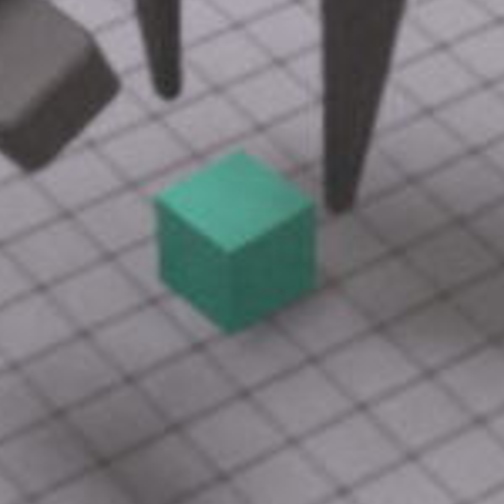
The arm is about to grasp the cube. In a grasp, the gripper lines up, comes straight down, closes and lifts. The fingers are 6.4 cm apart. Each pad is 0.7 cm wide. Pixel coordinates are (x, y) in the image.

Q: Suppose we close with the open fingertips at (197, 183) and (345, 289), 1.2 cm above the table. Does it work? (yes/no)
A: yes
